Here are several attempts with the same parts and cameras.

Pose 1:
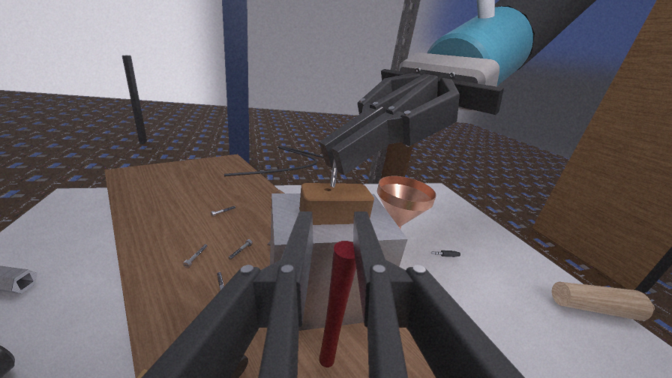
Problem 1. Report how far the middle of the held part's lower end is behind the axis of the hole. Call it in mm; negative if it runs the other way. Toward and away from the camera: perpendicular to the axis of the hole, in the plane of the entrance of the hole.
+6.2
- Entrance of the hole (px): (327, 189)
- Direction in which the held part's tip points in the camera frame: [-0.12, 0.87, 0.48]
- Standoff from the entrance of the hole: 0.2 mm

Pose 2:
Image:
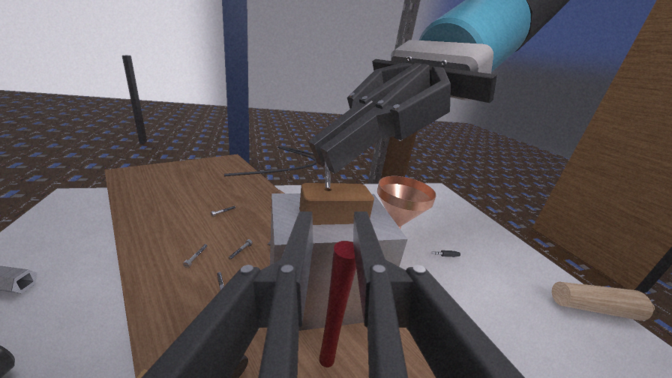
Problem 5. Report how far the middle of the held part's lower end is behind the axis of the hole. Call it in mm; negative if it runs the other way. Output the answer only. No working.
+1.2
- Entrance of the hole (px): (327, 189)
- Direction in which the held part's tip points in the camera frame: [0.00, 0.92, 0.39]
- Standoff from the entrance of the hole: 1.0 mm

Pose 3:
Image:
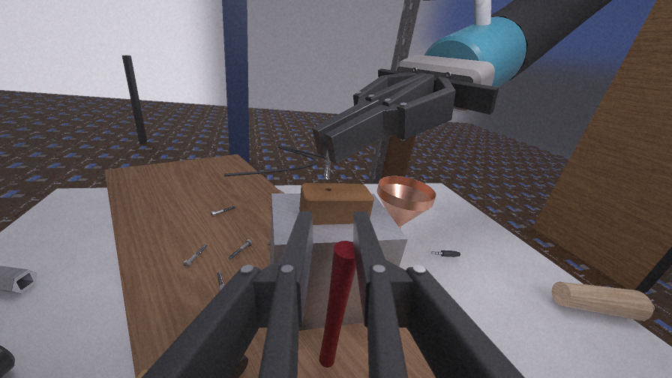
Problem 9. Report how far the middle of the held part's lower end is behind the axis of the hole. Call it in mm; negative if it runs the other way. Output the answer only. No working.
-1.7
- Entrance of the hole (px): (327, 189)
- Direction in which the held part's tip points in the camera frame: [-0.11, 0.95, 0.28]
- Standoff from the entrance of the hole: 9.4 mm

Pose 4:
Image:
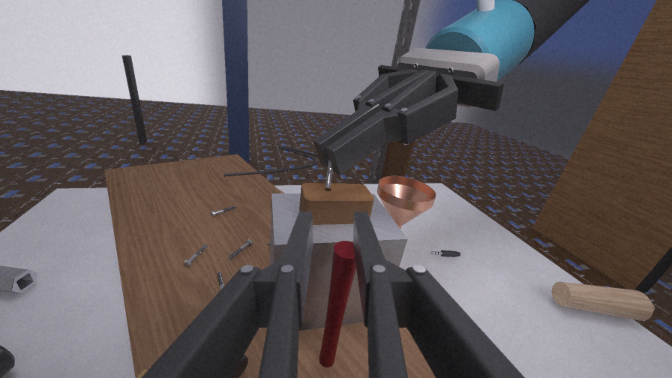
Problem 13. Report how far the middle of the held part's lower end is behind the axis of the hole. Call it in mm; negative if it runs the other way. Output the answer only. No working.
0.0
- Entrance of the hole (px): (327, 189)
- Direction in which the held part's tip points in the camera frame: [-0.12, 0.89, 0.44]
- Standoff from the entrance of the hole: 1.7 mm

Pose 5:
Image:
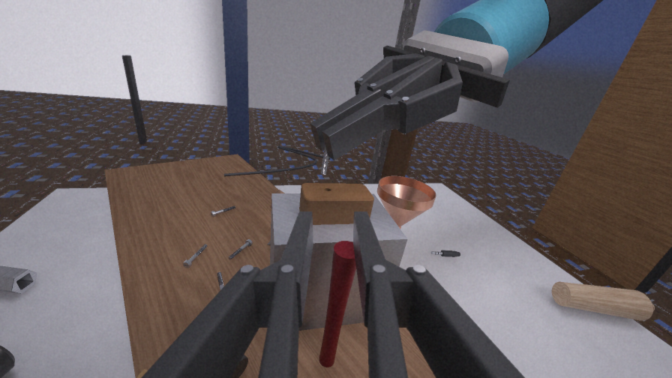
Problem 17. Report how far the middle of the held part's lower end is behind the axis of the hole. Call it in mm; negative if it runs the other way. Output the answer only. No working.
+0.2
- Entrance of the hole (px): (327, 189)
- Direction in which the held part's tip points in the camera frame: [-0.15, 0.90, 0.42]
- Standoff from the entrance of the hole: 12.6 mm

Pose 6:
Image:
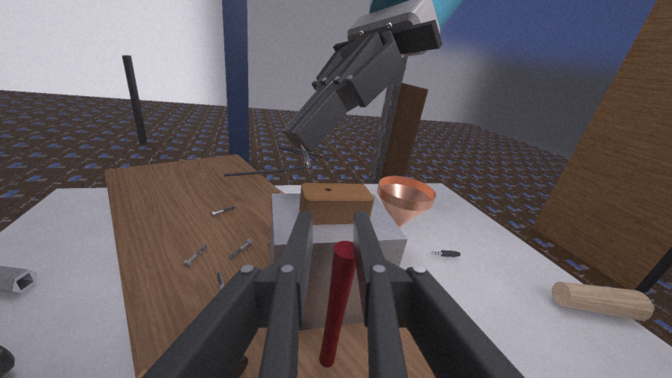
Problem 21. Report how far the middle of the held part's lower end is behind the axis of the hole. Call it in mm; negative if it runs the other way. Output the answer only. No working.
+29.5
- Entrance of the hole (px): (327, 189)
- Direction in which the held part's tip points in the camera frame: [0.19, 0.87, 0.45]
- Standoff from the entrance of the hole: 4.9 mm

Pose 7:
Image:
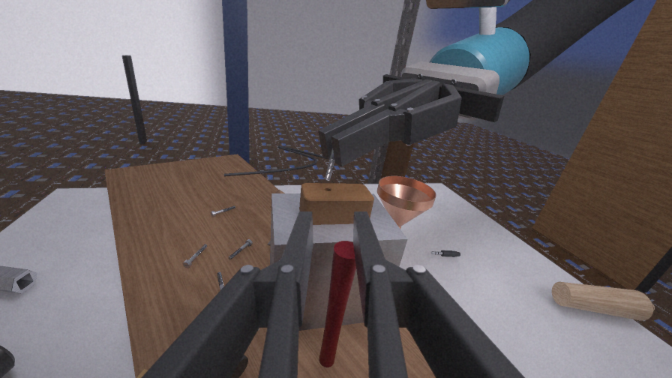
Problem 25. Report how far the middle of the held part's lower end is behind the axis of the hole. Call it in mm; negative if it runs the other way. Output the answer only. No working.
-0.4
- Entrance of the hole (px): (327, 189)
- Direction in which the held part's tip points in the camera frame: [-0.23, 0.91, 0.35]
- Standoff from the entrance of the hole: 8.2 mm

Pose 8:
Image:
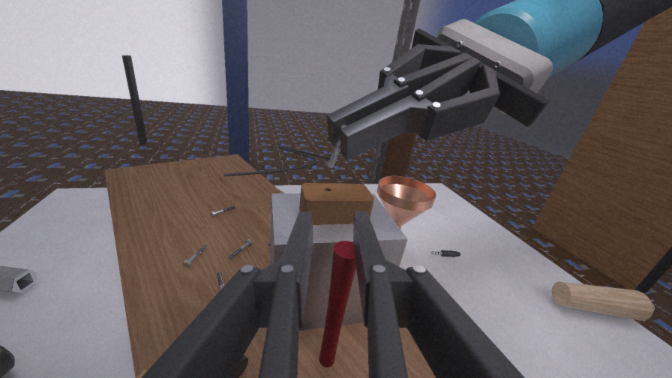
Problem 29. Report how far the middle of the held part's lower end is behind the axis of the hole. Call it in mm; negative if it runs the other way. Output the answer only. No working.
-9.1
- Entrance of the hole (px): (327, 189)
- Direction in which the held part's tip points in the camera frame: [-0.34, 0.71, 0.61]
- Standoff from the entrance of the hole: 22.6 mm
